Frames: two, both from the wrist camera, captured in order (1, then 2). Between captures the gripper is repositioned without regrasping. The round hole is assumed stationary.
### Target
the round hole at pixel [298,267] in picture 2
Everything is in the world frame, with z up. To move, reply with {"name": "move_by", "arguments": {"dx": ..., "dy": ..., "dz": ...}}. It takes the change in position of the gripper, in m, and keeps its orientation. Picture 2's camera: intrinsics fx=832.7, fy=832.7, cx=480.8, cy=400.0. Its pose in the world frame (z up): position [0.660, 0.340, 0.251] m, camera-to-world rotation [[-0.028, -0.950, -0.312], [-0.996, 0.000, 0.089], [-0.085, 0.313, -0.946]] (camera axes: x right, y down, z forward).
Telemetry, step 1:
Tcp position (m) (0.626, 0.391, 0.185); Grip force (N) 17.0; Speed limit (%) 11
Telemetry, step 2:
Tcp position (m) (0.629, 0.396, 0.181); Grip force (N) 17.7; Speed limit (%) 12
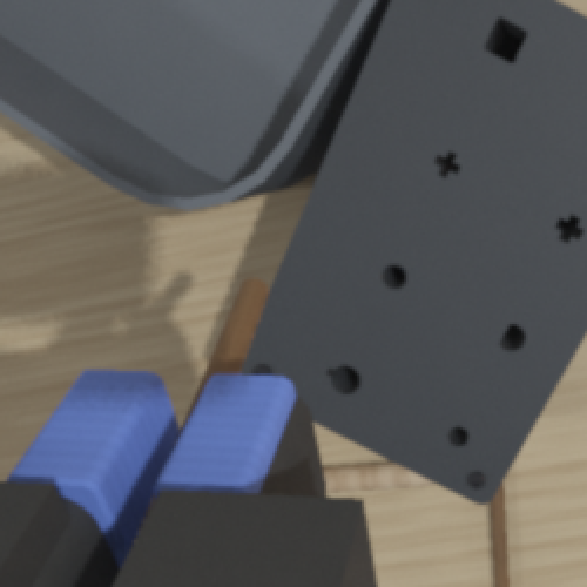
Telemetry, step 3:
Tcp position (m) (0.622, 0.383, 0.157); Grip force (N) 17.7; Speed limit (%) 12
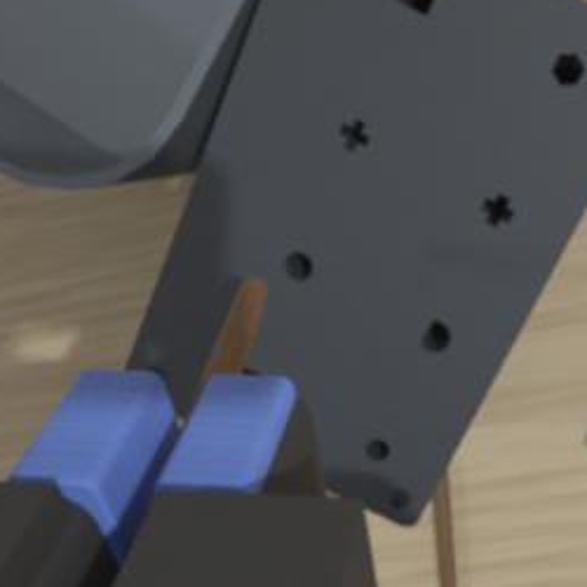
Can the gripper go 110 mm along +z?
{"name": "move_by", "arguments": {"dx": 0.000, "dy": 0.000, "dz": 0.110}}
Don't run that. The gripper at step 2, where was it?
(0.629, 0.396, 0.181)
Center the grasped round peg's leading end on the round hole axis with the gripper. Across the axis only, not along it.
{"name": "move_by", "arguments": {"dx": 0.000, "dy": -0.001, "dz": 0.000}}
